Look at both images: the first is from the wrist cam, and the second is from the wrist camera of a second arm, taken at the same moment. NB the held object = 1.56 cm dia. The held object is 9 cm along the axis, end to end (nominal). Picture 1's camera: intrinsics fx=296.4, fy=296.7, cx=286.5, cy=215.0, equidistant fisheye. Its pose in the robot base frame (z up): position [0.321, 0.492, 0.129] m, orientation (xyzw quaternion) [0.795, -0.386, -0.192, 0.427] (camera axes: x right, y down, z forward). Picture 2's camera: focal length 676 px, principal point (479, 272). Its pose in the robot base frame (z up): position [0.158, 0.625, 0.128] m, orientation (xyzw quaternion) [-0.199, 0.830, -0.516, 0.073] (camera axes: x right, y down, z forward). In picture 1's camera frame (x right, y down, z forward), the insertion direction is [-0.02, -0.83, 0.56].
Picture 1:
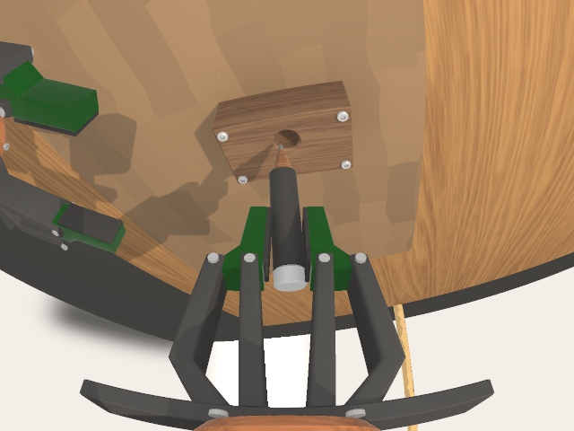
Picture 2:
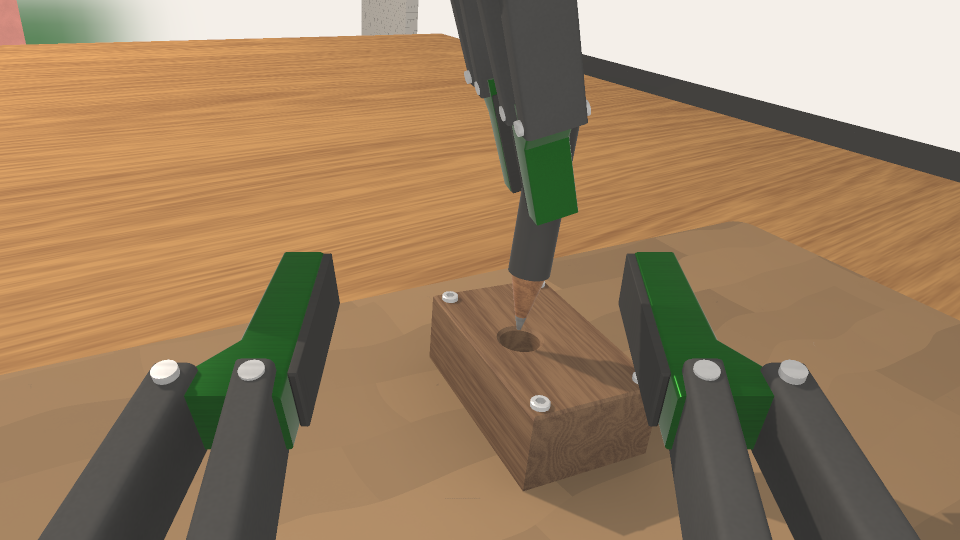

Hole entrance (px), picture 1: (286, 140)
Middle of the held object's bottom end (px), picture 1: (280, 145)
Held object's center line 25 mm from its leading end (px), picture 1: (282, 176)
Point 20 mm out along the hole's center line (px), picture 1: (287, 162)
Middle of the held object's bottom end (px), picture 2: (518, 329)
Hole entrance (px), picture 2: (520, 338)
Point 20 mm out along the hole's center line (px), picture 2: (526, 294)
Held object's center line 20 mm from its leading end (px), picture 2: (527, 282)
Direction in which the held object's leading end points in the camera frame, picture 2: [-0.14, 0.90, 0.41]
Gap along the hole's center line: 7.1 mm
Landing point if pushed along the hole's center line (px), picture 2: (516, 344)
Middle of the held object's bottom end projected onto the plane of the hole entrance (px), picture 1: (280, 137)
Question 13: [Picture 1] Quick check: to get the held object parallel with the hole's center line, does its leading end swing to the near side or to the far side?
Far side
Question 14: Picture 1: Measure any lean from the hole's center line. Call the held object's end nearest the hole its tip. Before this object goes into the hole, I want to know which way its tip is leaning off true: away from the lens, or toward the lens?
Toward the lens
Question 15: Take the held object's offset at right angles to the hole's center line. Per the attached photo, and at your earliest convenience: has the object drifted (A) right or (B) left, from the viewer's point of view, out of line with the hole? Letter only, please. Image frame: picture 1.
B
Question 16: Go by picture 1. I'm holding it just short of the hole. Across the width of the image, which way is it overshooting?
To the left.
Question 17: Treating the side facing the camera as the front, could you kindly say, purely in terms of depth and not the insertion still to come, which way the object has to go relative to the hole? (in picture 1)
Toward the back
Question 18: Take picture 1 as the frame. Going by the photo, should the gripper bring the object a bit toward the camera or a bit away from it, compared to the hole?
A bit away from the camera, 2.8 mm.
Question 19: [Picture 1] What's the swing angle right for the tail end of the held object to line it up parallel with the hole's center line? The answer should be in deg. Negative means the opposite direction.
-2
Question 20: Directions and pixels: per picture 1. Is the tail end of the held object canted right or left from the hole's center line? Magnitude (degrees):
2° right
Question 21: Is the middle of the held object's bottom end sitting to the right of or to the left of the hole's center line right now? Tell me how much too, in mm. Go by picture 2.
1.1 mm left
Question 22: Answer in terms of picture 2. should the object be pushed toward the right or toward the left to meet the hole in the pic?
toward the right
